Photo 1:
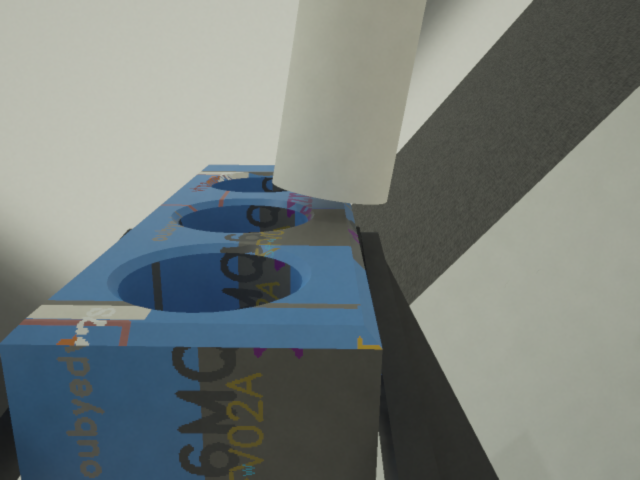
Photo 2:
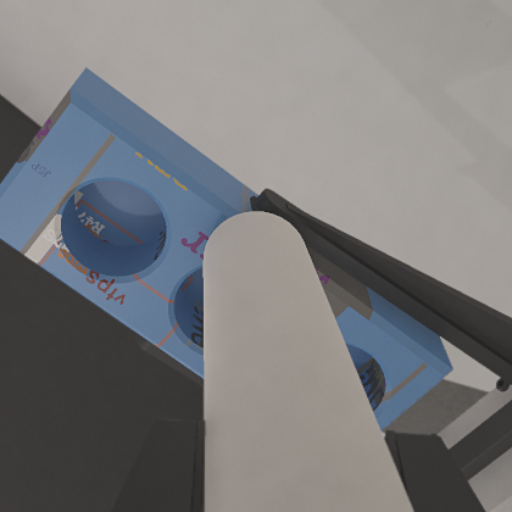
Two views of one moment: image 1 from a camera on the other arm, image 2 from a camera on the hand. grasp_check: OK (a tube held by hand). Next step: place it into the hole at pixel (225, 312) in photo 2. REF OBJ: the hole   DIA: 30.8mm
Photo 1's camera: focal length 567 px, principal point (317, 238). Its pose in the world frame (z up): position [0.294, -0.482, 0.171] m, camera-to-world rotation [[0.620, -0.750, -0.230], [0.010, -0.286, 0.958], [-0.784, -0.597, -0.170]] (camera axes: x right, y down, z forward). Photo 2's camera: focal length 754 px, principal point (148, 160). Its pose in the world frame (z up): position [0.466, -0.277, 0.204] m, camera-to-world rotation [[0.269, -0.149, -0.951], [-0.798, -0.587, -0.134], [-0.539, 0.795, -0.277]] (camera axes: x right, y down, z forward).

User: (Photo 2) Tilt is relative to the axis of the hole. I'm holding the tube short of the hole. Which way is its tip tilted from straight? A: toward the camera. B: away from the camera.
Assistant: B
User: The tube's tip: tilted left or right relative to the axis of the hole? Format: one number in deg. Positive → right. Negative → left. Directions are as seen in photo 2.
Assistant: -3
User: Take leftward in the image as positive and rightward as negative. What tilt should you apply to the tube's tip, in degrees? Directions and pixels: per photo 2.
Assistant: -3°
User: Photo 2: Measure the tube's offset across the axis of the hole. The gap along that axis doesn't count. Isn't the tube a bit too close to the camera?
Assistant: Yes
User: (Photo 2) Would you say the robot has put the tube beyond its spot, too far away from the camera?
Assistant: No
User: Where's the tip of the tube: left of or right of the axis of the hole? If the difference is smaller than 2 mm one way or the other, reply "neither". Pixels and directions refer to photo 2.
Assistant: right
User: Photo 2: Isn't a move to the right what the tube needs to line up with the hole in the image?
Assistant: No
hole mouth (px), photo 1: (243, 213)
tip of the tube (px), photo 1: (329, 190)
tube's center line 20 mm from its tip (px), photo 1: (343, 108)
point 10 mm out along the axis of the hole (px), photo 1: (242, 172)
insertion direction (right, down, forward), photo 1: [-0.01, 0.96, 0.29]
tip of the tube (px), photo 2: (255, 261)
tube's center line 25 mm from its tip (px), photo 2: (262, 297)
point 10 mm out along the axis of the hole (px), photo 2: (224, 332)
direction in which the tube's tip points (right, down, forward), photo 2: [0.07, -0.22, 0.97]
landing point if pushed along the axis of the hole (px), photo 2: (254, 253)
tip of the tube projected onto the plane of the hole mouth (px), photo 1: (329, 208)
